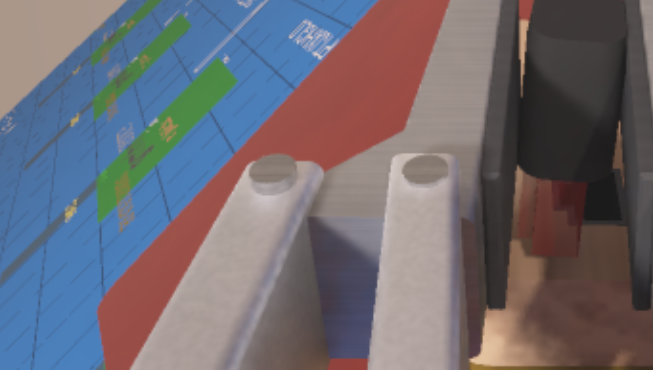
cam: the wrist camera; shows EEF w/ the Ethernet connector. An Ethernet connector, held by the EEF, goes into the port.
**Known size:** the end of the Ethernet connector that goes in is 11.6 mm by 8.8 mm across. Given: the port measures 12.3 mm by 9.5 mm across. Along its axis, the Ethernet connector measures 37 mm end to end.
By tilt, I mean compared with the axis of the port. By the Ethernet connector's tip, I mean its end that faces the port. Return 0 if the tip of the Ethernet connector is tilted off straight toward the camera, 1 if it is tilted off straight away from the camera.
1
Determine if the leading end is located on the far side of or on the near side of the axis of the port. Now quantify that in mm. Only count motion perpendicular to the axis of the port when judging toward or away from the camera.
near side, 12.9 mm
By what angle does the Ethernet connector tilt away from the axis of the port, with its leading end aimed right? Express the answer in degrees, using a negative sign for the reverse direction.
-1.2
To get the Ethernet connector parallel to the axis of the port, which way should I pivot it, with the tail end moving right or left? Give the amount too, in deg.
left, 1.2°
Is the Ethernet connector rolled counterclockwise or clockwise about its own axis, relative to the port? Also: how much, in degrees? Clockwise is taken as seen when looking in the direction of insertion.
clockwise, 3.4°
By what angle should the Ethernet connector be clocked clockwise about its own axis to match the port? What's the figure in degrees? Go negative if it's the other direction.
-3.4
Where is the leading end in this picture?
(555, 229)
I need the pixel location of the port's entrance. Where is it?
(595, 195)
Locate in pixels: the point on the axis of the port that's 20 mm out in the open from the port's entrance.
(606, 89)
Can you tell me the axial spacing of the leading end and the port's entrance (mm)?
3.0 mm
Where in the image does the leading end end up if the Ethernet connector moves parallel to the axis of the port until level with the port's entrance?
(553, 245)
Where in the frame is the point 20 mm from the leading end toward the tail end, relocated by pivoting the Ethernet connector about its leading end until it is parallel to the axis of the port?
(564, 115)
